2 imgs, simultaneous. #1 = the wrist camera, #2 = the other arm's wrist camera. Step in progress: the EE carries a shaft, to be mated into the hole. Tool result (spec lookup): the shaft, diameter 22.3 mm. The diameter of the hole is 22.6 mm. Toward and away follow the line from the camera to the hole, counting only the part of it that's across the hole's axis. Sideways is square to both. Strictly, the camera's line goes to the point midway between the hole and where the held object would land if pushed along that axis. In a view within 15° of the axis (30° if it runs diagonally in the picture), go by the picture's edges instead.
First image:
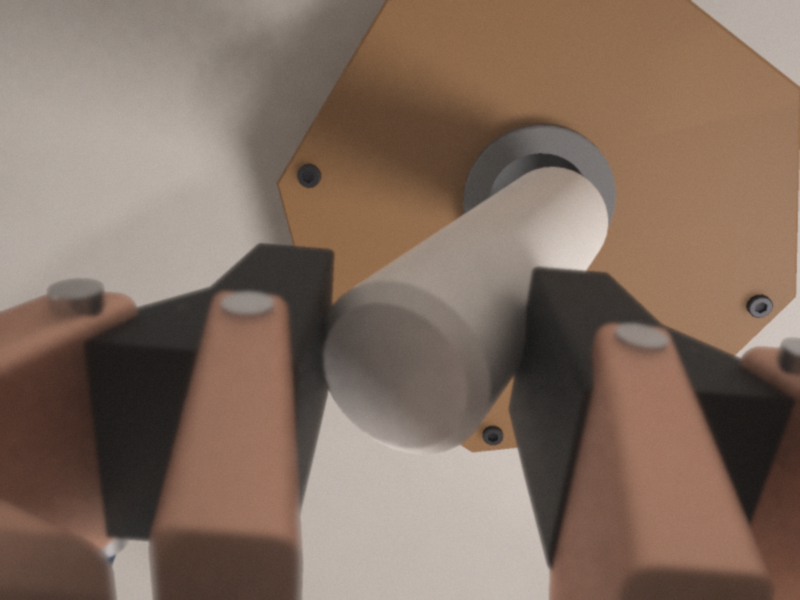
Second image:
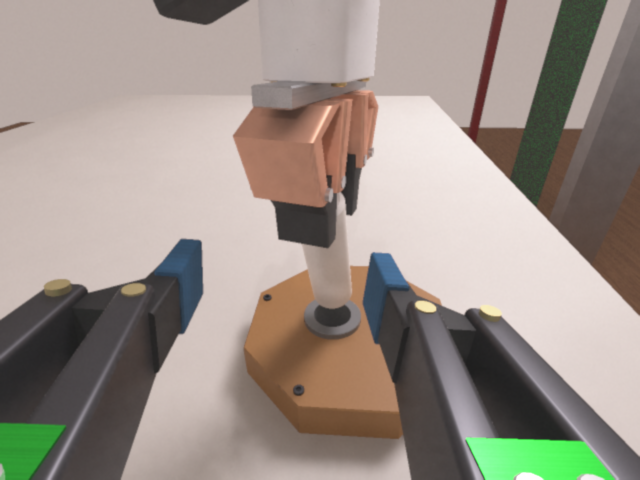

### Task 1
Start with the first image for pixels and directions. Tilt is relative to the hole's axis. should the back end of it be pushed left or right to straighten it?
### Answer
right
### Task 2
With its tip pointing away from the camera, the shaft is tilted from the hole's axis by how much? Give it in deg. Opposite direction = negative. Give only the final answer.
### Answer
9.5
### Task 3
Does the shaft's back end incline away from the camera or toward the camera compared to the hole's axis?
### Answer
Toward
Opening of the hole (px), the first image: (538, 202)
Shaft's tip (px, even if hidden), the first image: (554, 219)
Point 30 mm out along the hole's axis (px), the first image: (553, 244)
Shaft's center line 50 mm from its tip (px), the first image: (470, 301)
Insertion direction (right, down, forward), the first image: [0.10, -0.39, 0.91]
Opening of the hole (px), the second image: (332, 313)
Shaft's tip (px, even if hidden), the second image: (332, 293)
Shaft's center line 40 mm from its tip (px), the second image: (326, 251)
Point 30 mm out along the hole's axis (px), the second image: (333, 273)
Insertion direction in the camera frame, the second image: [0.01, 0.85, 0.53]
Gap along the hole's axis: 14 mm
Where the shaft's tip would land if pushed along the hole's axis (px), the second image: (332, 311)
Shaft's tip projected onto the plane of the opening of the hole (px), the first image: (547, 201)
